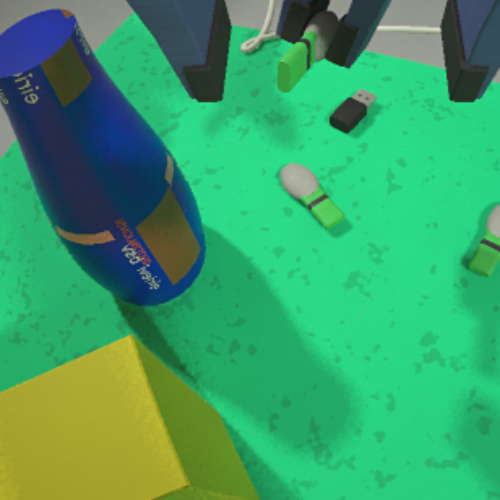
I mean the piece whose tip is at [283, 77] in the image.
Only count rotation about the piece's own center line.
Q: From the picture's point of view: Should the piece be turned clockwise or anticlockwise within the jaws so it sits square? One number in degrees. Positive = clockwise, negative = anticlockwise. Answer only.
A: 15

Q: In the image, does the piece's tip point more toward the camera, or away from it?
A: toward
